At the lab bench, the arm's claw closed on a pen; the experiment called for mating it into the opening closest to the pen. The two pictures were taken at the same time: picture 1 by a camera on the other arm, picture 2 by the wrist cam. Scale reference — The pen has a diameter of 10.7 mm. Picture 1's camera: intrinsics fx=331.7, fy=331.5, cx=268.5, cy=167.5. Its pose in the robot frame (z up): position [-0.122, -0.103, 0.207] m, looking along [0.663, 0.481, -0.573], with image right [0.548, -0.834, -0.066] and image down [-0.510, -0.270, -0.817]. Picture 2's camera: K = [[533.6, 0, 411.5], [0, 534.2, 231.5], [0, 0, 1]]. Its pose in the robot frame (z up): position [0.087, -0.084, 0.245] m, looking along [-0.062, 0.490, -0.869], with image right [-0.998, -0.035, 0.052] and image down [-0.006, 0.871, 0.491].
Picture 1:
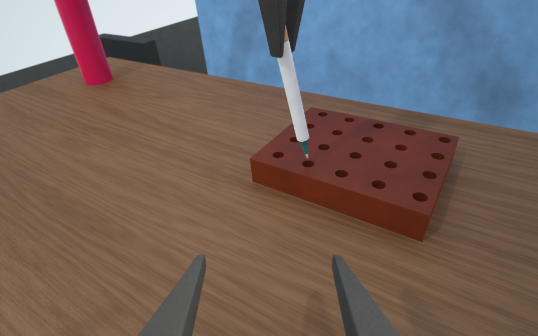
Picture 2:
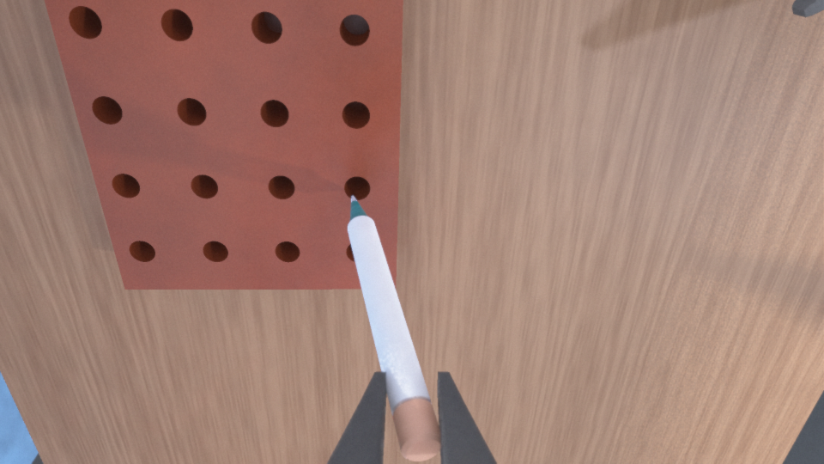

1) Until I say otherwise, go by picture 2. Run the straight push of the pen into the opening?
Not yet. Swing the pen's rear end 11.1° left and 4.3° closer to the camera, pivoting on its leading end. Shift the pen 0.2 cm right and 0.2 cm closer to the camera. Then slide it straight in.
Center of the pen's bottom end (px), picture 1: [307, 158]
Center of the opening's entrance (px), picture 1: [308, 163]
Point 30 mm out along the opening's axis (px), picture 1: [308, 134]
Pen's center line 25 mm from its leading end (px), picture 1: [302, 136]
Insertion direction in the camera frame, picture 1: [0.07, 0.82, 0.57]
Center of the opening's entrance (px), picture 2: [357, 188]
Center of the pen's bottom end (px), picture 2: [352, 196]
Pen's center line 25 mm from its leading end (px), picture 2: [362, 230]
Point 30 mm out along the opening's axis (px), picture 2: [354, 222]
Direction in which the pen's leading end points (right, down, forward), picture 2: [-0.23, -0.56, 0.79]
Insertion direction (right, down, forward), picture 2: [-0.05, -0.49, 0.87]
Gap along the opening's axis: 0.5 cm
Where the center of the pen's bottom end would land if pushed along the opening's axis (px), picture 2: [353, 192]
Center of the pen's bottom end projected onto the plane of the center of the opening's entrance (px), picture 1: [307, 162]
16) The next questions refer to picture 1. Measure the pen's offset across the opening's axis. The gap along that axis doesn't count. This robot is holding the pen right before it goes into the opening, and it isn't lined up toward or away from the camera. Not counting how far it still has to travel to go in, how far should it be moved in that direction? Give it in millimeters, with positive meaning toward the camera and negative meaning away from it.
+2 mm
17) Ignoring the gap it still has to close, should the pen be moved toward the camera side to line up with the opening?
Yes
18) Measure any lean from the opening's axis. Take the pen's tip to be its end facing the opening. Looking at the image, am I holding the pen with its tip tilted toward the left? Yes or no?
No
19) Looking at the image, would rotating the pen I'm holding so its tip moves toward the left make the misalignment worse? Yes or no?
No
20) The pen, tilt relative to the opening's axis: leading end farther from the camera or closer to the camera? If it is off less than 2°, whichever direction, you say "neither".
Farther
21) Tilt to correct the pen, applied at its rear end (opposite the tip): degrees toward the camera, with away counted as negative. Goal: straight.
-7.0°
